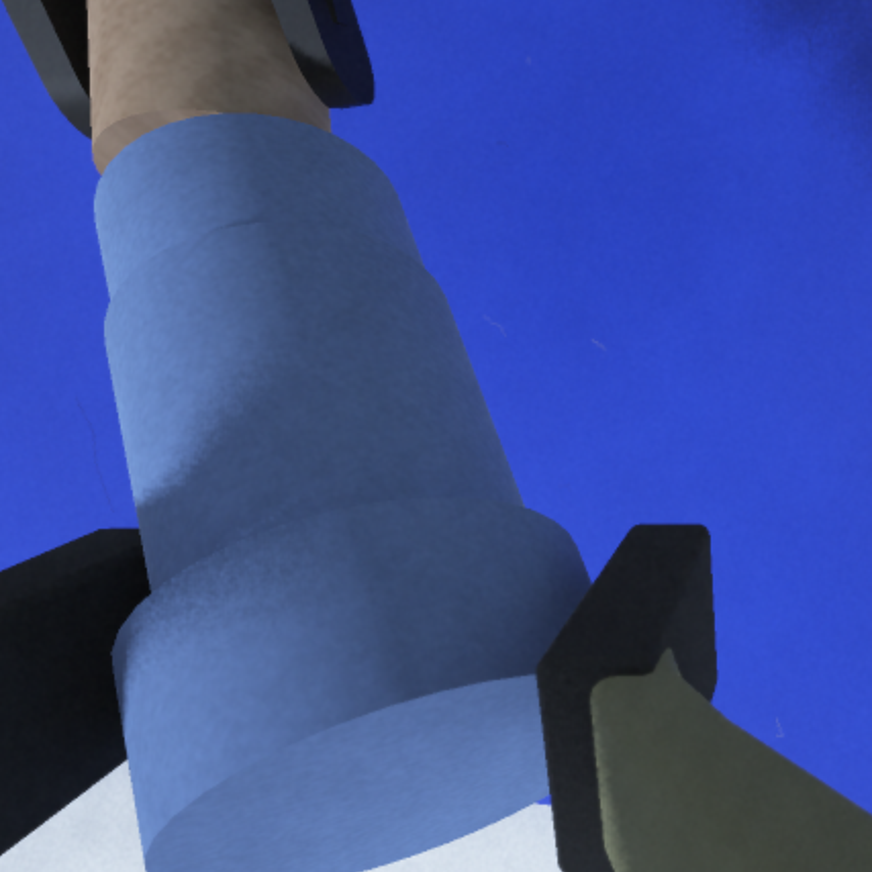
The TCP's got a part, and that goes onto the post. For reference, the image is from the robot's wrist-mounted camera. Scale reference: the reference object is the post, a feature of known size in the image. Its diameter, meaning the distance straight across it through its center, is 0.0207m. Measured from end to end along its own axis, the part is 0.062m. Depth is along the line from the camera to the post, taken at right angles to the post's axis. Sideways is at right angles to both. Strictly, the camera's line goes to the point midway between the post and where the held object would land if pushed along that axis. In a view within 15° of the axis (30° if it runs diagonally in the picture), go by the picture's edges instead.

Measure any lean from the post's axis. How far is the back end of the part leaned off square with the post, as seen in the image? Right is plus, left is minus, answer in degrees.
7°
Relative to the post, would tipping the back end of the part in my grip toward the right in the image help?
No
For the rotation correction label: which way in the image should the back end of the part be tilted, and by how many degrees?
Left, 7°
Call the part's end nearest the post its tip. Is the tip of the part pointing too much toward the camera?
No
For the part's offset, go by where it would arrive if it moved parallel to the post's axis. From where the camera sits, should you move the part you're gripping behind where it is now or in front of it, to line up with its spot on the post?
Behind
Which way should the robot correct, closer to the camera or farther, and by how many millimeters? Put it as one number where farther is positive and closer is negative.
+5.3 mm
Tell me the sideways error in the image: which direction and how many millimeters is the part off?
Right, 3.0 mm
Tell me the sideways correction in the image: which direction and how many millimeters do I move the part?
Left, 3.0 mm
